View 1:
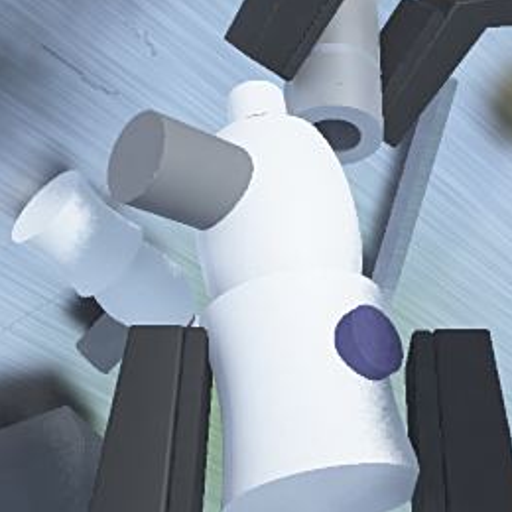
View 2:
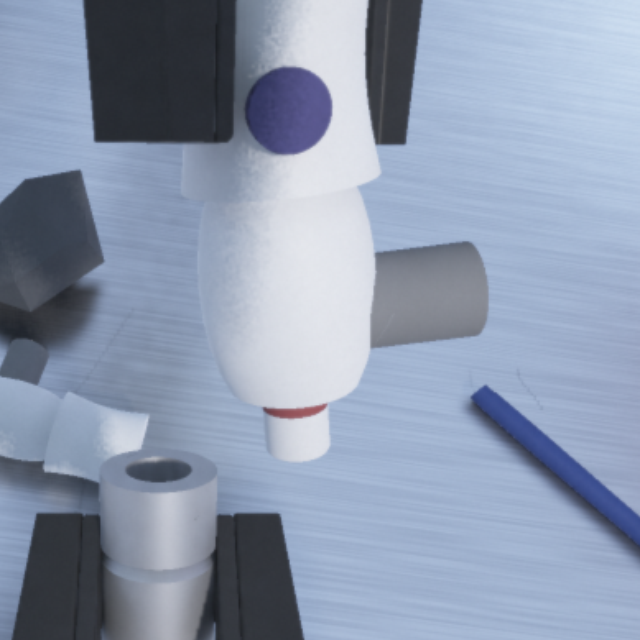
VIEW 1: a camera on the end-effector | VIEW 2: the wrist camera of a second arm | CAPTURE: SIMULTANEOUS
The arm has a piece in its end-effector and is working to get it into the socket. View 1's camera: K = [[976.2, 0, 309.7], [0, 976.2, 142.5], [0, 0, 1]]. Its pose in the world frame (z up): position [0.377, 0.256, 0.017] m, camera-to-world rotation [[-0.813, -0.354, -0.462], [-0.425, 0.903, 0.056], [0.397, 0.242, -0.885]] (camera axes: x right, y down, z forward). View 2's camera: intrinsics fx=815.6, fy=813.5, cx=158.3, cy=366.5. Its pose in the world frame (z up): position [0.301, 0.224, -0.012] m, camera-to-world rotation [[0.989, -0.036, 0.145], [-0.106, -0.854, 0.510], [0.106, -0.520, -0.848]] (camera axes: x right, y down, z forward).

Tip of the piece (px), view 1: [254, 98]
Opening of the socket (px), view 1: [332, 136]
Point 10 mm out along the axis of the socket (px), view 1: [332, 199]
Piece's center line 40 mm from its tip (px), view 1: [308, 411]
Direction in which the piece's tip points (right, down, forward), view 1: [-0.17, -0.79, 0.59]
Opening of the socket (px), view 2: [158, 469]
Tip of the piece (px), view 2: [297, 447]
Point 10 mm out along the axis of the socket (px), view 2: [158, 385]
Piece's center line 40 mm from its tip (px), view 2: [270, 67]
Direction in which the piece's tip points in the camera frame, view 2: [0.13, 0.92, 0.37]
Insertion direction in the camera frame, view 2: [0.00, 0.97, 0.25]
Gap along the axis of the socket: 3.4 mm
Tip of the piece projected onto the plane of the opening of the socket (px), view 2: [296, 475]
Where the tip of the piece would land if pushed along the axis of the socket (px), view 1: [255, 77]

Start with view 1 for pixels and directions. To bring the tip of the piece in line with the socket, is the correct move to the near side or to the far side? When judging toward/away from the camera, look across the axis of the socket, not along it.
Far side

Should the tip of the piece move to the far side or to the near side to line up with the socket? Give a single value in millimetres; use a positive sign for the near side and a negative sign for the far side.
-11.9

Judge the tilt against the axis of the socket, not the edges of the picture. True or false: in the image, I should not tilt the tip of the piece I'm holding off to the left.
True

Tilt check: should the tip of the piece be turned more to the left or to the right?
right
